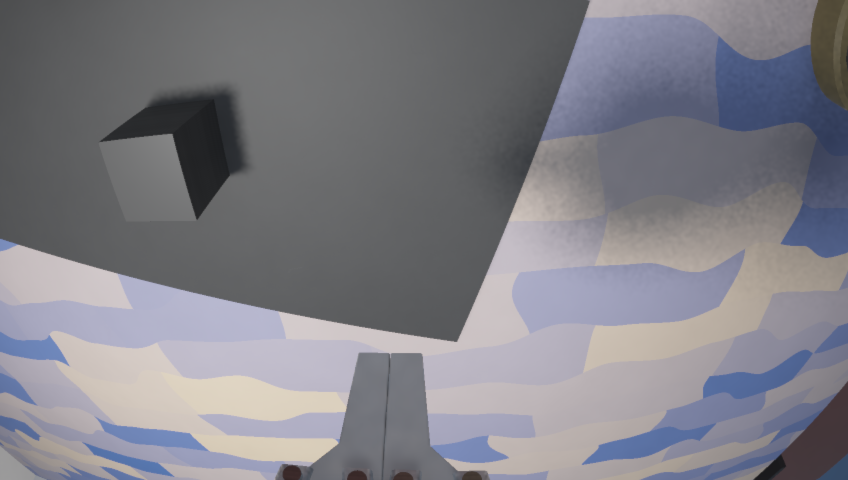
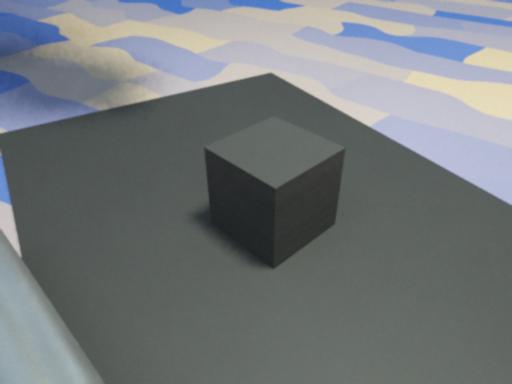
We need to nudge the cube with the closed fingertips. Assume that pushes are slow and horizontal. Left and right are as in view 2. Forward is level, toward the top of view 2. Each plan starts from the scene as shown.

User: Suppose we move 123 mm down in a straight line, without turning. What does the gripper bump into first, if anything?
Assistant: The table

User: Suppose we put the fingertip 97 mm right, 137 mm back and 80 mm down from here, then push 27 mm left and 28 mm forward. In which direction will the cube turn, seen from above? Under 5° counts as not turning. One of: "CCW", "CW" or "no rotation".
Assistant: no rotation

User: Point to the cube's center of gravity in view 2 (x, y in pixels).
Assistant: (273, 188)

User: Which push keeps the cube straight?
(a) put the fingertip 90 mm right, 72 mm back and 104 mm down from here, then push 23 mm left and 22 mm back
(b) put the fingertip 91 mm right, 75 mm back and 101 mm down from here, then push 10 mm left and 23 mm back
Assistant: (a)

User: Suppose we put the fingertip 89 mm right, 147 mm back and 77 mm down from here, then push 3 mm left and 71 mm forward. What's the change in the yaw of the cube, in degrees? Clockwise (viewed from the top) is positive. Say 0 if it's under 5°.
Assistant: -40
